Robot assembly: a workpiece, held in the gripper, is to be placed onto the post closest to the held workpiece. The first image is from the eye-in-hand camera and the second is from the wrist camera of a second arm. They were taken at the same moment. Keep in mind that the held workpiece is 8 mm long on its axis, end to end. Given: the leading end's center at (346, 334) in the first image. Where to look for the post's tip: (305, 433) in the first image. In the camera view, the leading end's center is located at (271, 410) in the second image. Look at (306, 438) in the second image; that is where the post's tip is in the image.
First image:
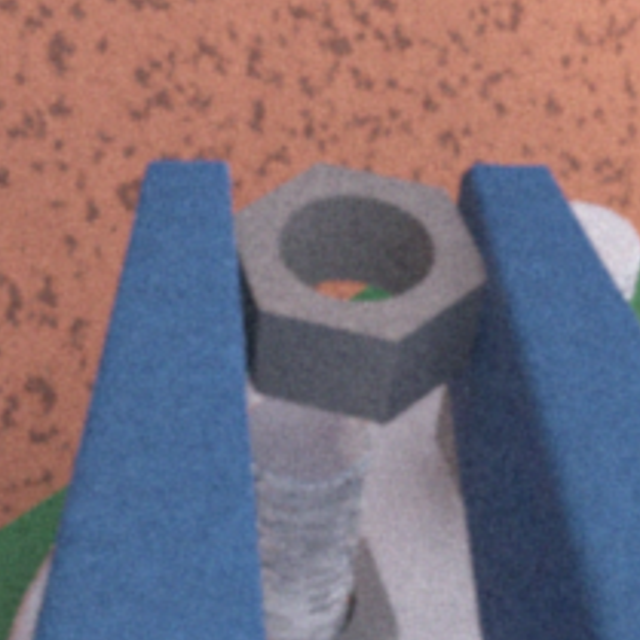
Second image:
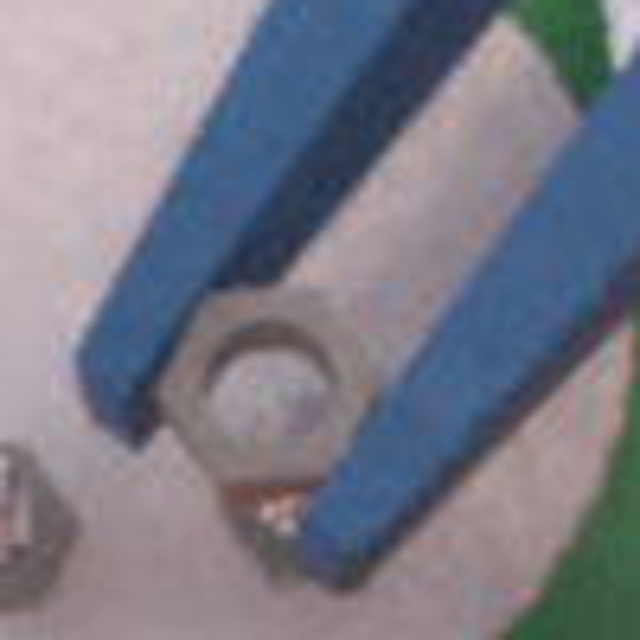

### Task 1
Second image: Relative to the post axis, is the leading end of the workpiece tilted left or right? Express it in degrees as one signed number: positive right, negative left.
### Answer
0
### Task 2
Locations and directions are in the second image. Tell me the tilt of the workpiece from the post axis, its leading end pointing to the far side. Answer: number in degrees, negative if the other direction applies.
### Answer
0
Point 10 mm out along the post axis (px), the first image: (315, 338)
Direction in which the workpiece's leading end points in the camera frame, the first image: [-0.01, 0.76, 0.65]
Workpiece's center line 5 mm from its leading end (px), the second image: (270, 394)
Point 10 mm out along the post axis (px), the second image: (305, 408)
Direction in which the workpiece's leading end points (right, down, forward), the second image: [0.01, 0.28, 0.96]
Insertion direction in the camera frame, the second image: [0.01, 0.29, 0.96]
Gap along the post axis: 8.9 mm
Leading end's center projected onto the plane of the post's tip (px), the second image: (274, 437)
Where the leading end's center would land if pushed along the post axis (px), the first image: (336, 417)
